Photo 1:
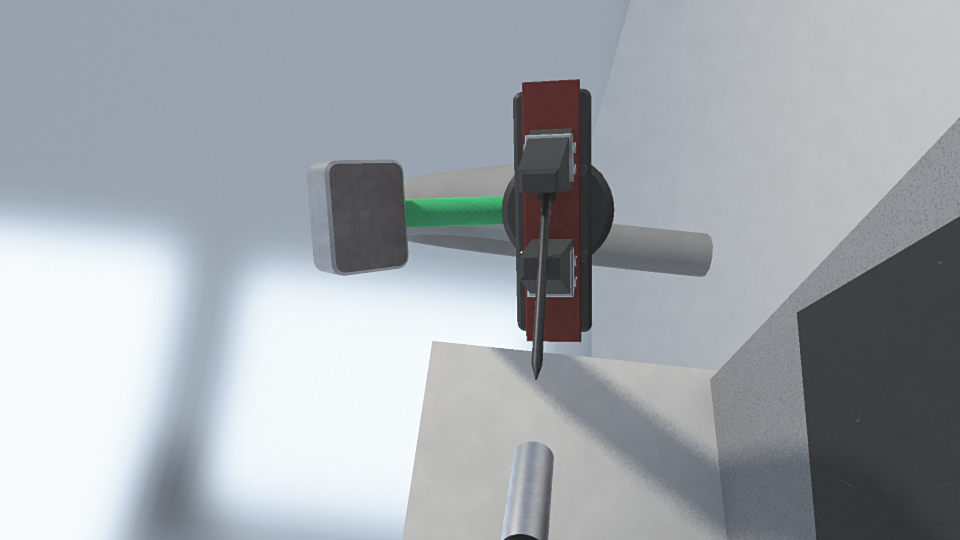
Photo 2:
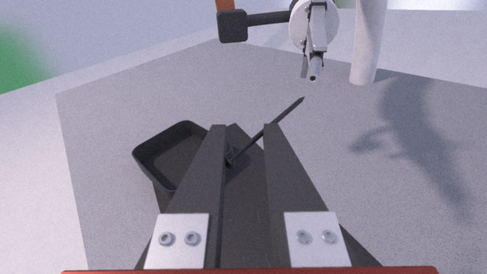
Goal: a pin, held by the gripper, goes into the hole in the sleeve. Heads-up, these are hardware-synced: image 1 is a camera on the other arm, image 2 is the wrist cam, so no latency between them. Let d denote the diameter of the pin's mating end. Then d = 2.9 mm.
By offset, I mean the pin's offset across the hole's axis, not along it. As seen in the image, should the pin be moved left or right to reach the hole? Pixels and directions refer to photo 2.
Right
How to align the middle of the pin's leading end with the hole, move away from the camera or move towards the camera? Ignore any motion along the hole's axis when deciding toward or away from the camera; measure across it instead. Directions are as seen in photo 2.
Away
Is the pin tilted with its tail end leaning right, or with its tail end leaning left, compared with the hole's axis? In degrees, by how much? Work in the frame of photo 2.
Left, 24°
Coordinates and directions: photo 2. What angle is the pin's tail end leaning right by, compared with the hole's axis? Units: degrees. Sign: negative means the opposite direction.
-24
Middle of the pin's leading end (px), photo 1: (536, 379)
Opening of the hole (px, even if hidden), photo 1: (533, 456)
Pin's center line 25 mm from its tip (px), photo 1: (540, 300)
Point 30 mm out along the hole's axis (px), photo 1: (542, 375)
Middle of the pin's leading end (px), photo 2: (304, 96)
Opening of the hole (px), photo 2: (312, 78)
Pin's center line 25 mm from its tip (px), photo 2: (280, 117)
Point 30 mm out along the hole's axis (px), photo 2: (307, 104)
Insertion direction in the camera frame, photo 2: [0.32, -0.69, 0.65]
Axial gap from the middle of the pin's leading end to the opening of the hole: 24 mm
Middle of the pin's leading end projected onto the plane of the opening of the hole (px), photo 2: (309, 76)
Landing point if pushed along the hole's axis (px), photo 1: (527, 447)
